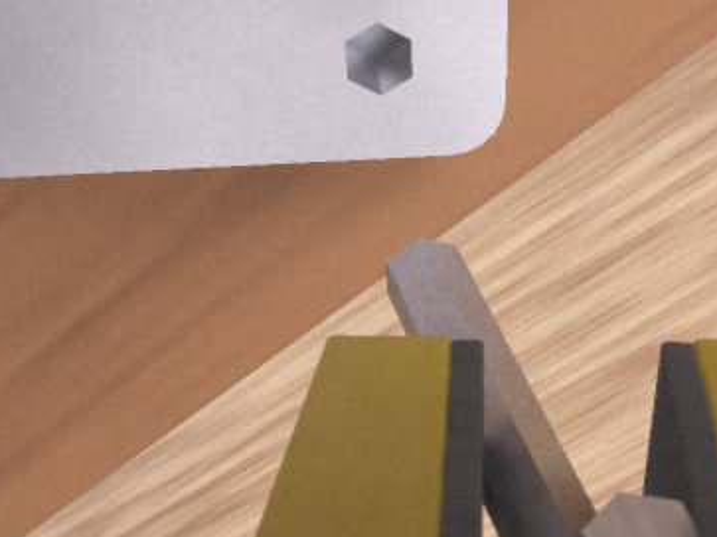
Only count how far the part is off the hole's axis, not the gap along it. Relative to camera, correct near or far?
Near
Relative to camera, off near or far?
Far
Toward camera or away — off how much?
4 mm away from the camera.
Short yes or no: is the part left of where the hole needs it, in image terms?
No
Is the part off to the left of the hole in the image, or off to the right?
It's off to the right.
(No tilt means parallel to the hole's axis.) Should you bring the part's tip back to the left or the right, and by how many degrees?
The right, 12°
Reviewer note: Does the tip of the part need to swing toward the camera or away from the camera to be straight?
The tip needs to swing 9° away from the camera.
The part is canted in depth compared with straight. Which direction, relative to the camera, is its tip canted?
Toward the camera
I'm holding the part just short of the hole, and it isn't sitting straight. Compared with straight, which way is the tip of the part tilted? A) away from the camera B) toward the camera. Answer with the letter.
B
